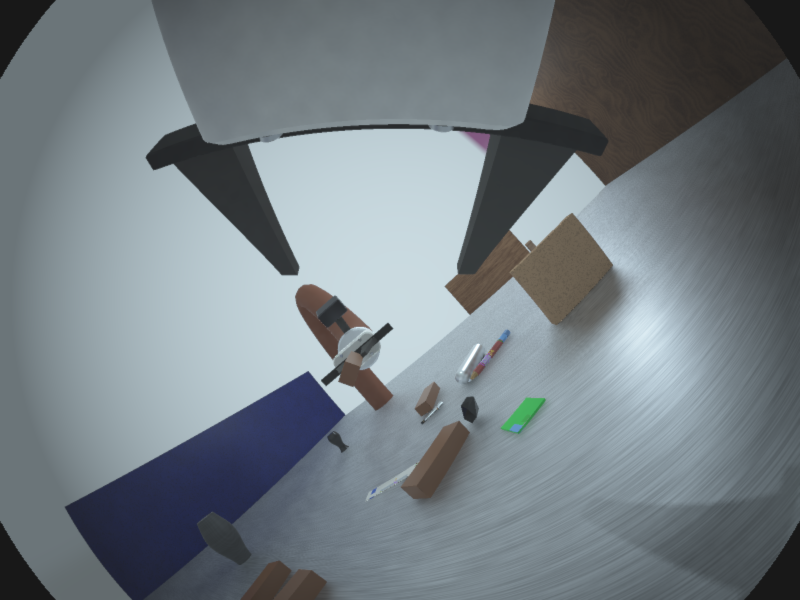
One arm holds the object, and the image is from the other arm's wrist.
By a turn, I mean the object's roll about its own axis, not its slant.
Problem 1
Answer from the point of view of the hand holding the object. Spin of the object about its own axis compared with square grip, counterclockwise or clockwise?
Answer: clockwise
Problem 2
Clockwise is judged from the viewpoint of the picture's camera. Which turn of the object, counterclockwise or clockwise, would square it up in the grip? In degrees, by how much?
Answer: clockwise, 29°
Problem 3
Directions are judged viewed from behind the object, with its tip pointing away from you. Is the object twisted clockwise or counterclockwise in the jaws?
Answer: clockwise
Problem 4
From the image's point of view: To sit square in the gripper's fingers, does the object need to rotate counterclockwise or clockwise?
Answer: clockwise
